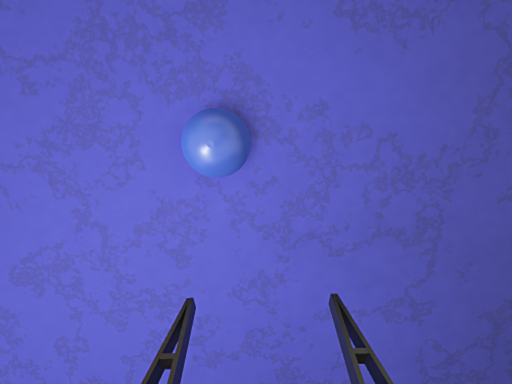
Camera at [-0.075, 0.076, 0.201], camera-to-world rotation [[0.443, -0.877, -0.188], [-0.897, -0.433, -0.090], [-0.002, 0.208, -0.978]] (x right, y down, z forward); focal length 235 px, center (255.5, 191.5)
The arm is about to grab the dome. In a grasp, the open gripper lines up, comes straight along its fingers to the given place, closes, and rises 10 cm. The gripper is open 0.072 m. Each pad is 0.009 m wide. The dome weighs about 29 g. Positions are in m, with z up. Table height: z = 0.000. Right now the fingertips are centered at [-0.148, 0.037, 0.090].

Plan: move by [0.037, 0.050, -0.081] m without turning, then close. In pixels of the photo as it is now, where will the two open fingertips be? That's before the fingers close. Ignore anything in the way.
[181, 177] and [269, 174]

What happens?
A finger catches its edge, and pushes it aside.
